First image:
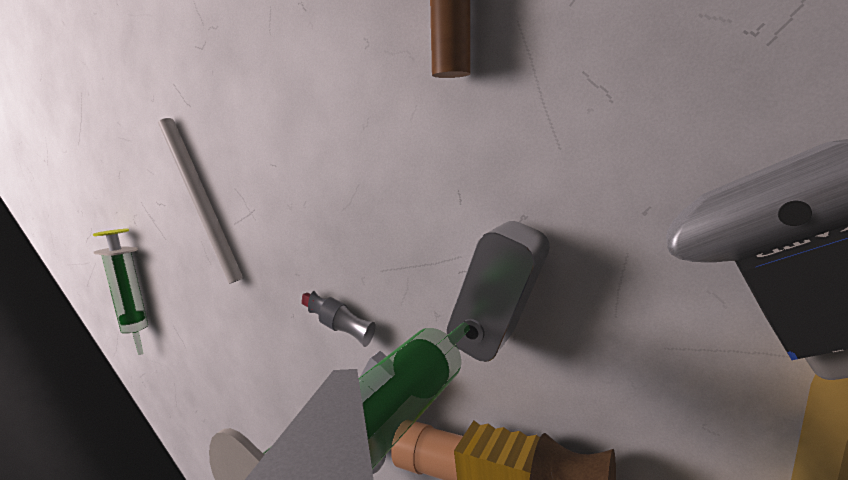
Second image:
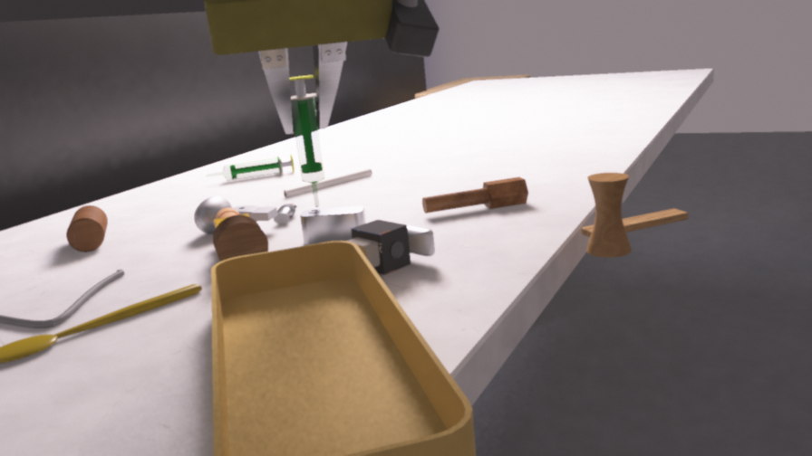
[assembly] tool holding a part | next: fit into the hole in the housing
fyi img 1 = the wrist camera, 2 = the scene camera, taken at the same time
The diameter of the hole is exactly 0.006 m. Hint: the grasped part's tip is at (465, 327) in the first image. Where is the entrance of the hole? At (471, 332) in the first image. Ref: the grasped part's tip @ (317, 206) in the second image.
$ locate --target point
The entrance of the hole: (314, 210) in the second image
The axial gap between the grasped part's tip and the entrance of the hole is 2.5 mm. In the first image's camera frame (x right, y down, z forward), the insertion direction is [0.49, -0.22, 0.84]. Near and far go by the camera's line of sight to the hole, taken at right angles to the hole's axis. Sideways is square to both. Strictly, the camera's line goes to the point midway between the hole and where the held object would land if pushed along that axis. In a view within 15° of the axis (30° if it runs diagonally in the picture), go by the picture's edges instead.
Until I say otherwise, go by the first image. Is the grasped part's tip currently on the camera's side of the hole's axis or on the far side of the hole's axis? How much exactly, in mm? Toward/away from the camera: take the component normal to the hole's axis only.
camera's side, 1 mm
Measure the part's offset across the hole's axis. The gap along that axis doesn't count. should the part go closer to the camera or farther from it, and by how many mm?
farther from the camera, 1 mm
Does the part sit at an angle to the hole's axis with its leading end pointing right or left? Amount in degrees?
right, 1°
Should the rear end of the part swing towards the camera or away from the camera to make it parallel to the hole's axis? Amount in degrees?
towards, 1°
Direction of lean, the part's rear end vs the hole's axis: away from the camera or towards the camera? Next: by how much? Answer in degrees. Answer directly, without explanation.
away, 1°
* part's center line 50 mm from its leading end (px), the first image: (388, 398)
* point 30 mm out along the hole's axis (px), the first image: (435, 370)
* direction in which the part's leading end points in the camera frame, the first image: [0.51, -0.22, 0.83]
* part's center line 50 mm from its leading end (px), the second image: (308, 146)
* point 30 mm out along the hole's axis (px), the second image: (309, 174)
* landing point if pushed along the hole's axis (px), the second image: (317, 209)
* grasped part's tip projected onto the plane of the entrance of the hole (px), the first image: (467, 324)
